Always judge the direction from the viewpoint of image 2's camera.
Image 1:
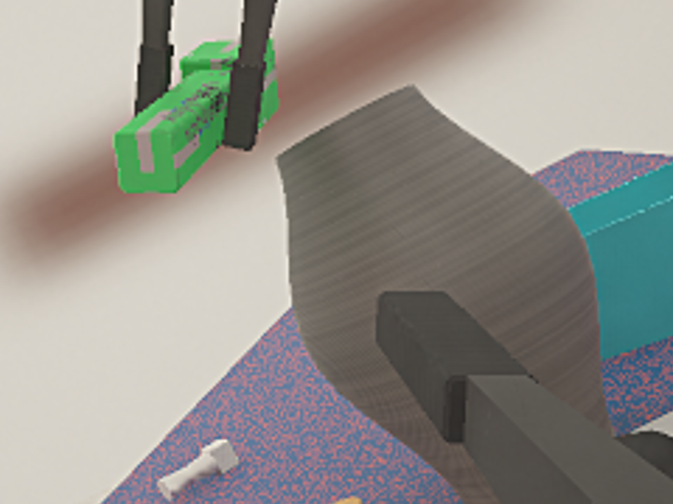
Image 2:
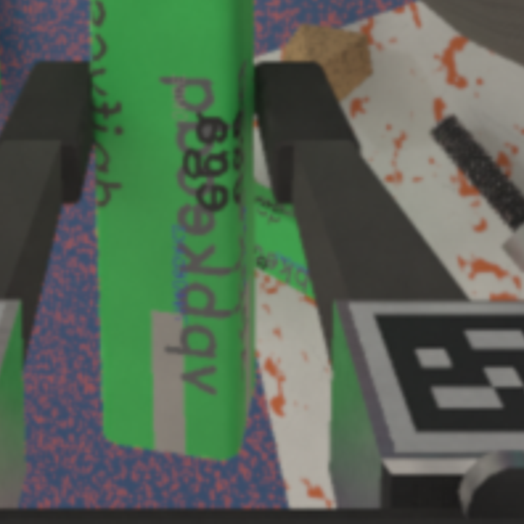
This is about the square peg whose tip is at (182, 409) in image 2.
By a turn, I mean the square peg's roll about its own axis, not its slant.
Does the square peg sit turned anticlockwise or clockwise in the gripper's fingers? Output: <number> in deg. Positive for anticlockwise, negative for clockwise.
-13
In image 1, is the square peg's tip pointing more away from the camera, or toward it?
Toward
